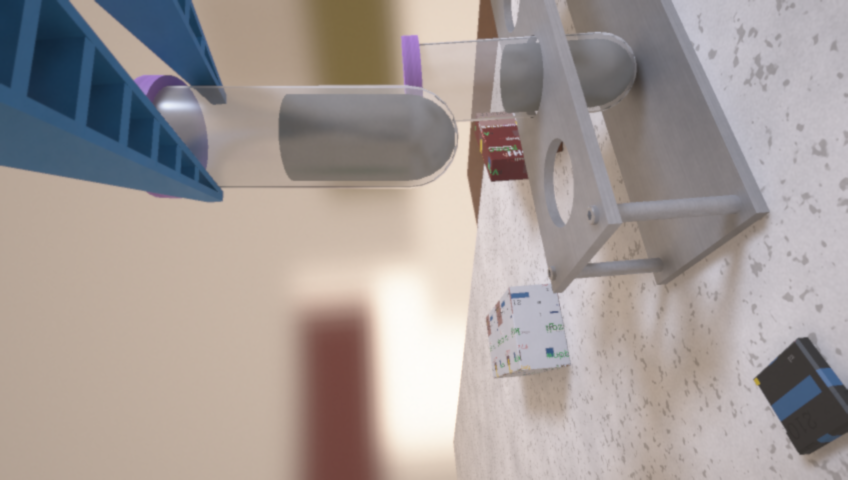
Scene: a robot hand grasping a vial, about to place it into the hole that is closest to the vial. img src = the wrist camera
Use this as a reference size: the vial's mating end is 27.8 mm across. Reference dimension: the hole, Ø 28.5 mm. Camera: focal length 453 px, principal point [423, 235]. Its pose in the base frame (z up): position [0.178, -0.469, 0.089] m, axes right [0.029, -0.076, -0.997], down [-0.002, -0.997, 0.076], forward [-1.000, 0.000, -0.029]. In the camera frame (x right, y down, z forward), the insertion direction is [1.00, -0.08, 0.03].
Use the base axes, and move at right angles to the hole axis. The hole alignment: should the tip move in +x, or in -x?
-x

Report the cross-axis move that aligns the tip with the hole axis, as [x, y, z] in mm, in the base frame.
[-18.9, -12.7, 0.0]

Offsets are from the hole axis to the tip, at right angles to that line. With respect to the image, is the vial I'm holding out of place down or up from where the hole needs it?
up

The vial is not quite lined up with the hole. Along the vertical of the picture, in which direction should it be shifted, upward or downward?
Downward

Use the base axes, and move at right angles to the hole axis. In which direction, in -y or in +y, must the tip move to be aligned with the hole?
-y

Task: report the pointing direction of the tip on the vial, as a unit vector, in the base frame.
[0.04, -0.08, -1.00]

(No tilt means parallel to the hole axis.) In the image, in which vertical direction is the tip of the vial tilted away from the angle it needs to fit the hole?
Down

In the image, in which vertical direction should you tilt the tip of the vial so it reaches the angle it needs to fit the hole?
Up

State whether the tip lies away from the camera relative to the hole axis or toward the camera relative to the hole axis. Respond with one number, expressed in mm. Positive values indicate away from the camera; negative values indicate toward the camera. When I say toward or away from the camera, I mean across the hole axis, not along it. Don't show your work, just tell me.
-16.9

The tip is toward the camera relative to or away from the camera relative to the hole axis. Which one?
Toward

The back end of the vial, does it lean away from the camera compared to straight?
Yes

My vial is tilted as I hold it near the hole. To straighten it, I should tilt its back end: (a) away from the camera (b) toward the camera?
b
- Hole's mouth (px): [557, 183]
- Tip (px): [457, 138]
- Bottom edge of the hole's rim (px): [558, 227]
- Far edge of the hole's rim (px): [543, 182]
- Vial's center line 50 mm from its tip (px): [277, 138]
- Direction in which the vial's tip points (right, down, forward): [1.00, 0.00, -0.01]
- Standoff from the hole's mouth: 33.2 mm
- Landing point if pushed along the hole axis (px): [575, 130]
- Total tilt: 5°
